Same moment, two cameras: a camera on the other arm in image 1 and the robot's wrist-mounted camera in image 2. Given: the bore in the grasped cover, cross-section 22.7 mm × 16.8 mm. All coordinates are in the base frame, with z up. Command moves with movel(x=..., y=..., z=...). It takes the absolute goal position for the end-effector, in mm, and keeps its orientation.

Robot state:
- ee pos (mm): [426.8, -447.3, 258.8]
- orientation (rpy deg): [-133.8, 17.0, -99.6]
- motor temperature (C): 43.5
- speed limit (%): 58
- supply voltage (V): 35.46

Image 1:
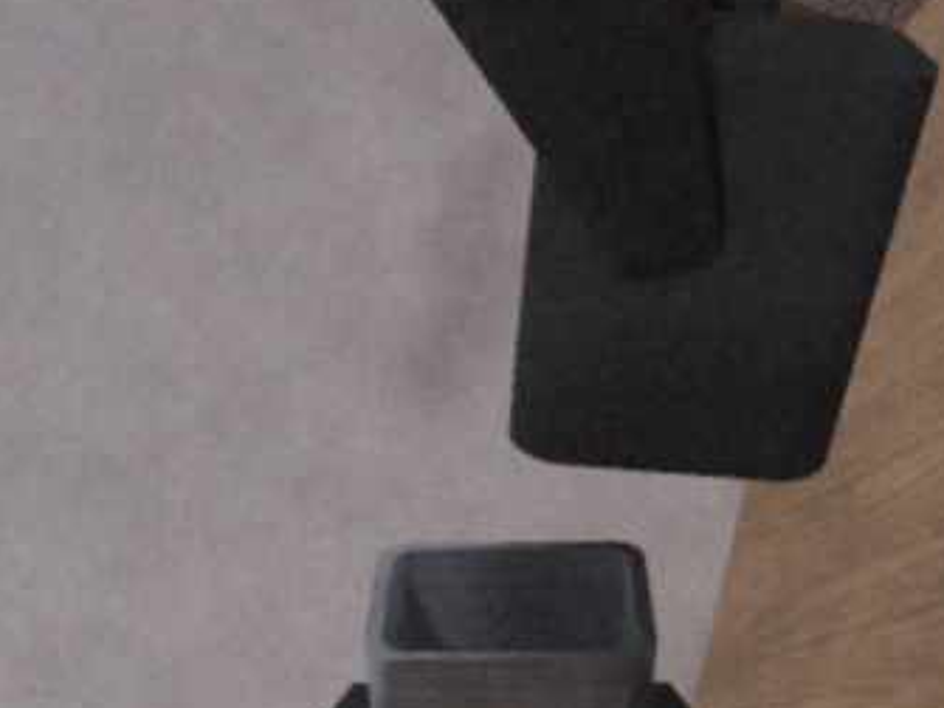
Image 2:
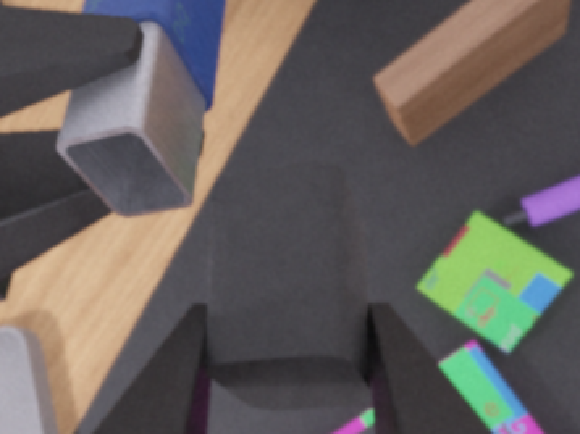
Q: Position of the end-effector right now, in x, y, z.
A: [426.8, -447.3, 258.8]
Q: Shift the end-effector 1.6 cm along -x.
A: movel(x=410.8, y=-447.3, z=258.8)
